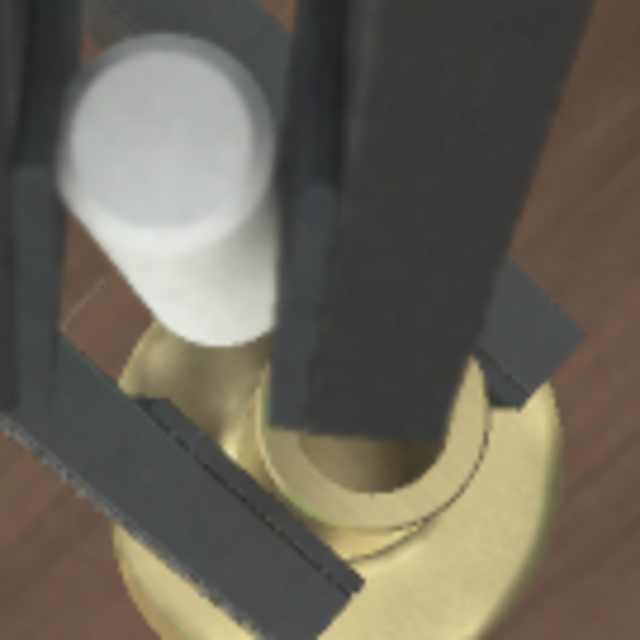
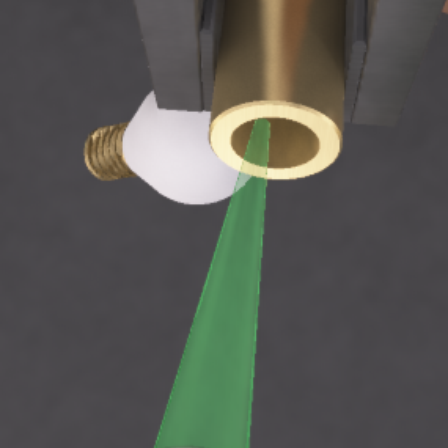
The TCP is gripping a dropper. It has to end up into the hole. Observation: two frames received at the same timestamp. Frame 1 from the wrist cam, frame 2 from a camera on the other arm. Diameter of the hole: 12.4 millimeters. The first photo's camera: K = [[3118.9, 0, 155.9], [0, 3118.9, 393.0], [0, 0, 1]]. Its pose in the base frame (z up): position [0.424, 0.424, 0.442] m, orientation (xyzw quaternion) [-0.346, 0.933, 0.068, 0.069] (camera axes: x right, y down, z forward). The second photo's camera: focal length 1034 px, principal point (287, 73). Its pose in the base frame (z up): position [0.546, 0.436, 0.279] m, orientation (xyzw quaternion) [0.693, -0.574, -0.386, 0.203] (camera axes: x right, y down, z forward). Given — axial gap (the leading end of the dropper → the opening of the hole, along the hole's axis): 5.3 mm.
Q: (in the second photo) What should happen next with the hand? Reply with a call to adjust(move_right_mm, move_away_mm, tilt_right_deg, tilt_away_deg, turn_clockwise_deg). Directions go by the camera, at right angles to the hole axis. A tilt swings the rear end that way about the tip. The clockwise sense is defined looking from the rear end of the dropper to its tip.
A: adjust(1.9, 12.0, 4, 2, 0)
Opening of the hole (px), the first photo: (373, 415)
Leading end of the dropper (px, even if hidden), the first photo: (246, 322)
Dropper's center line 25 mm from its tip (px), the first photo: (232, 293)
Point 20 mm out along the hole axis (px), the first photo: (393, 390)
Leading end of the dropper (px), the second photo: (262, 123)
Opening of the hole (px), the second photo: (275, 143)
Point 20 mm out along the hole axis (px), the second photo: (265, 274)
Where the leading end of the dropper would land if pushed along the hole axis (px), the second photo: (265, 89)
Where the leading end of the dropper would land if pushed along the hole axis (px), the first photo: (244, 330)

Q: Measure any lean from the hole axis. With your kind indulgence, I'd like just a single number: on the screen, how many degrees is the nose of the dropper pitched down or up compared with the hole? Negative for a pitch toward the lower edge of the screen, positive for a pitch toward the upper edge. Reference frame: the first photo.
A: +2°

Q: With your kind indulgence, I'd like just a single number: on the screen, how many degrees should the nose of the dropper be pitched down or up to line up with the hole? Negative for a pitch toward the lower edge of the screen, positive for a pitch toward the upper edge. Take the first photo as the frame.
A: -2°
